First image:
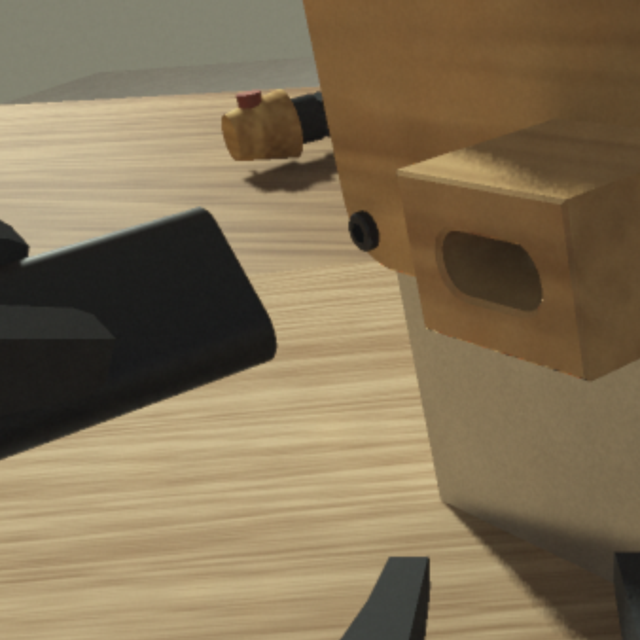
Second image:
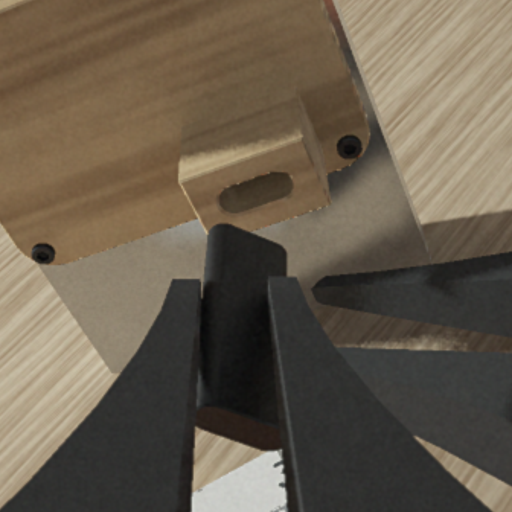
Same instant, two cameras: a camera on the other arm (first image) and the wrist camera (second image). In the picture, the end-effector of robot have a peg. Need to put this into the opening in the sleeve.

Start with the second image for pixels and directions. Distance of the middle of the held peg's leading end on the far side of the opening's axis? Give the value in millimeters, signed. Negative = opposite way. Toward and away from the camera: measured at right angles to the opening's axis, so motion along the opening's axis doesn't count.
-7.0

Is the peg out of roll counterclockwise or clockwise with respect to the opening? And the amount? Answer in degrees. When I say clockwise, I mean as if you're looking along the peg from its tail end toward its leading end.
clockwise, 48.2 degrees

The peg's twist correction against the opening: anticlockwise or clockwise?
The twist correction is anticlockwise.

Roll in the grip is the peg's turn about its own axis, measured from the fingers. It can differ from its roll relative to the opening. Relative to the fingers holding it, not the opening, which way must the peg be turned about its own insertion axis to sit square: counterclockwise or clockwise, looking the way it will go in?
Counterclockwise
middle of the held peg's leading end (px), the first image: (236, 282)
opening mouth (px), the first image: (486, 272)
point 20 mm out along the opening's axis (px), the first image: (305, 342)
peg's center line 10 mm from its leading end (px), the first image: (121, 321)
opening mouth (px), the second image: (255, 194)
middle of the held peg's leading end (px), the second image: (247, 244)
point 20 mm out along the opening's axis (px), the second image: (259, 257)
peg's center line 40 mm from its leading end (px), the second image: (240, 429)
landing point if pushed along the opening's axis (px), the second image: (244, 164)
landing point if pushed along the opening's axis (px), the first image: (477, 197)

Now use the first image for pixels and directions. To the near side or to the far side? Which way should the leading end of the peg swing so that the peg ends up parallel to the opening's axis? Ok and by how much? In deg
far side, 2.7 degrees
